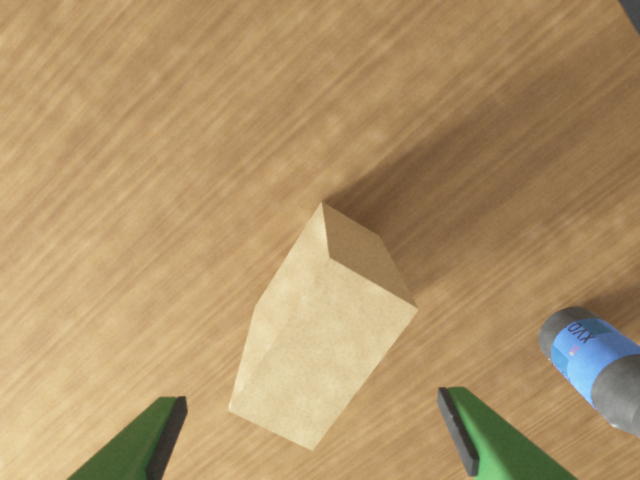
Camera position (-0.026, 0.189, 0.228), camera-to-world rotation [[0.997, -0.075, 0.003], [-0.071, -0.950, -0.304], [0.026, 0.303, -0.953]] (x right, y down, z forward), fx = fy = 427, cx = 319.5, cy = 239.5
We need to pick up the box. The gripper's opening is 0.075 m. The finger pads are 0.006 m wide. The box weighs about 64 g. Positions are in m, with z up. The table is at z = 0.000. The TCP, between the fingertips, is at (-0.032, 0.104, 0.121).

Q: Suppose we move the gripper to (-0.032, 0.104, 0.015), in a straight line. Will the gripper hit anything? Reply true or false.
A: true
